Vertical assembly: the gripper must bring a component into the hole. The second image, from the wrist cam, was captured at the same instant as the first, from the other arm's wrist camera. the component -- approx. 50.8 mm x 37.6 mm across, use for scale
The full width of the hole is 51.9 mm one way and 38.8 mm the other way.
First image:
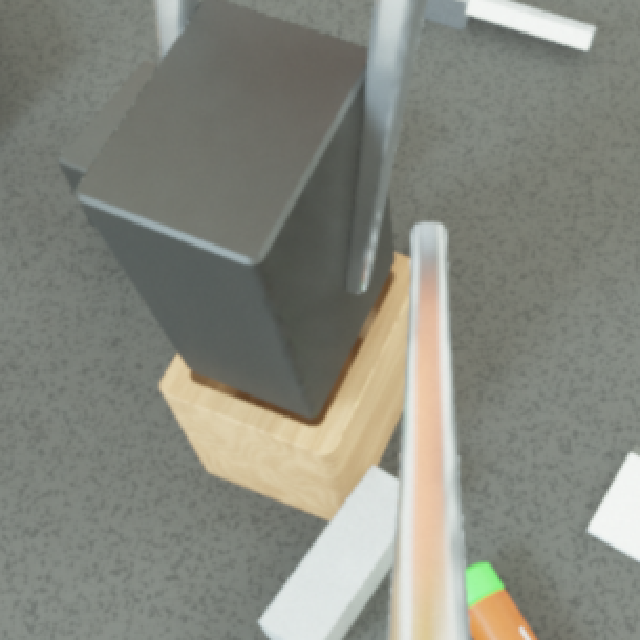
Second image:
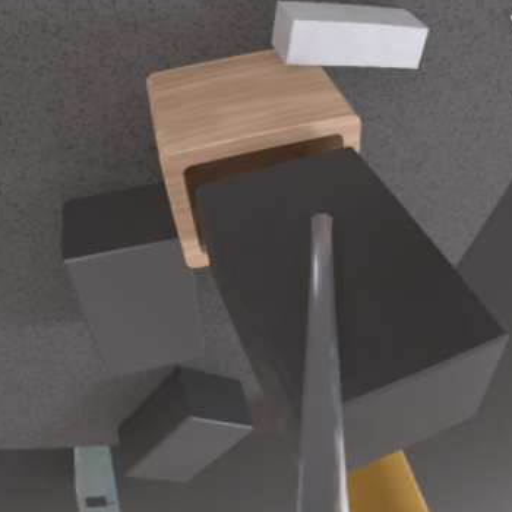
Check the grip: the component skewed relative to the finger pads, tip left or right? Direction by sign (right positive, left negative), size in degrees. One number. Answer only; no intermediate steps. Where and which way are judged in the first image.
0
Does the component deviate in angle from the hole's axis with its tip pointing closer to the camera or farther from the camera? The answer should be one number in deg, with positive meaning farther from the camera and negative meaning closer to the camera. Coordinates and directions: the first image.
+5
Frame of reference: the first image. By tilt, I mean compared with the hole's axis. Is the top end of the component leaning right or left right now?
Left
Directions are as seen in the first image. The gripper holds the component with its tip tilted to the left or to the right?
The tip is tilted to the right.
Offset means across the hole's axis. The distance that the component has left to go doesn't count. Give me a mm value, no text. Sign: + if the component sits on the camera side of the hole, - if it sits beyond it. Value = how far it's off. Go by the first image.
1.6
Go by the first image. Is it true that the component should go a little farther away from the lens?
Yes
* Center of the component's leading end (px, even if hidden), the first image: (293, 311)
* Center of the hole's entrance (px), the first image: (295, 324)
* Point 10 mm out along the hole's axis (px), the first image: (290, 304)
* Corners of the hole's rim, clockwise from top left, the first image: (274, 229), (399, 272), (319, 430), (185, 379)
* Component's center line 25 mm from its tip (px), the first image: (278, 264)
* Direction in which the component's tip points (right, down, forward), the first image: [0.01, 0.40, 0.92]
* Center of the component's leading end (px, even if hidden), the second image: (279, 210)
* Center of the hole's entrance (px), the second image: (268, 196)
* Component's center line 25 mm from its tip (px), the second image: (310, 262)
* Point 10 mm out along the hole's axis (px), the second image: (277, 215)
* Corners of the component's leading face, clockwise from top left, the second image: (196, 186), (350, 146), (347, 230), (213, 272)
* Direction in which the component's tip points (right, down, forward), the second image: [-0.41, -0.66, 0.63]
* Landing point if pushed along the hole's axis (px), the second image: (271, 192)
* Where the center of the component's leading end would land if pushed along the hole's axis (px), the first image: (297, 328)
